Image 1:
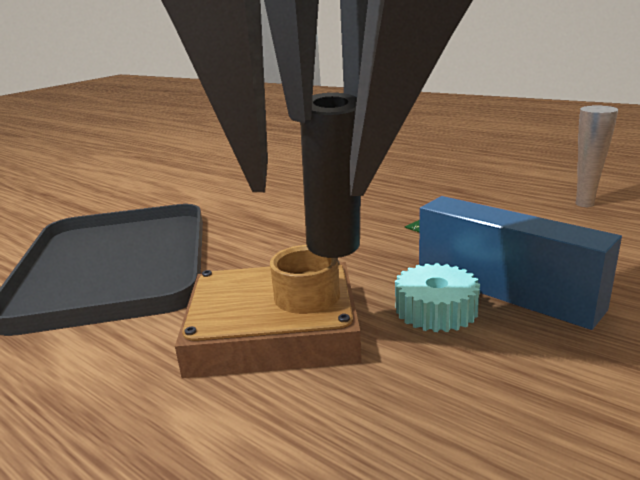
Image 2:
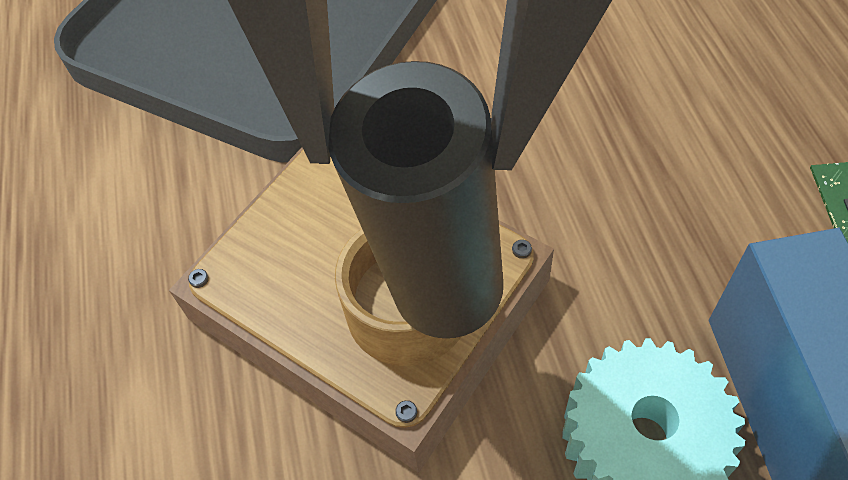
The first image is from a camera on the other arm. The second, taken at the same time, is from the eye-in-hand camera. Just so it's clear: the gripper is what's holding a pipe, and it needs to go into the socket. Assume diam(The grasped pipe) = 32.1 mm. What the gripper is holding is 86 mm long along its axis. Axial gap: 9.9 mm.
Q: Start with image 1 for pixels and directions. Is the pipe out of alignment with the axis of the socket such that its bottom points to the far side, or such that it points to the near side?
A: far side
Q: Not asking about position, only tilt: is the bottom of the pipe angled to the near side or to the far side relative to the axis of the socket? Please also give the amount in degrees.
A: far side, 8 degrees
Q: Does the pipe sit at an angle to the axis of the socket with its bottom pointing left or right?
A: left
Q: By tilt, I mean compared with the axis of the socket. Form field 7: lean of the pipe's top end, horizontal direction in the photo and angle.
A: Right, 2°
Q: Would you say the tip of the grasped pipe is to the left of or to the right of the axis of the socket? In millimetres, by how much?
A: right, 18 mm
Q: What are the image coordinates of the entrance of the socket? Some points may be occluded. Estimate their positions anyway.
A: [303, 259]
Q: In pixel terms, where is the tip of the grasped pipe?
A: [333, 242]
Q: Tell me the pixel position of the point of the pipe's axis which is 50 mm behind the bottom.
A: [331, 165]
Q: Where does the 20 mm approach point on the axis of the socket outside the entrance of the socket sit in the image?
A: [301, 229]
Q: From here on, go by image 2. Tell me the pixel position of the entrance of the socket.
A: [401, 270]
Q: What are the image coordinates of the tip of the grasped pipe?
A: [447, 284]
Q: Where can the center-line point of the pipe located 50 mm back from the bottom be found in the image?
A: [428, 208]
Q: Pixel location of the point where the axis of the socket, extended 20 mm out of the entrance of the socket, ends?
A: [395, 235]
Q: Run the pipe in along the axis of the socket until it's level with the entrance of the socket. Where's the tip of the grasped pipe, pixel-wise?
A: [448, 301]
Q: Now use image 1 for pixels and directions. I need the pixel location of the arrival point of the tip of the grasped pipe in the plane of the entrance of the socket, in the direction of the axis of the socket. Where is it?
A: [334, 257]
